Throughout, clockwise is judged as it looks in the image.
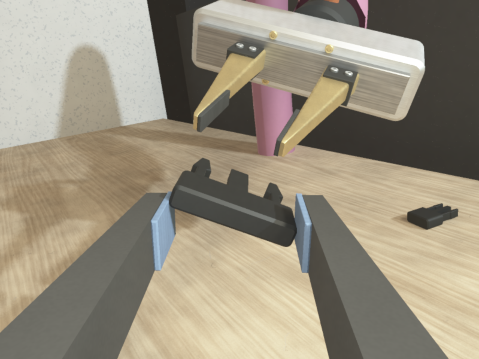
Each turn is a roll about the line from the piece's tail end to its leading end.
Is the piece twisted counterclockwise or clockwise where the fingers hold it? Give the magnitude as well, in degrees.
20° clockwise
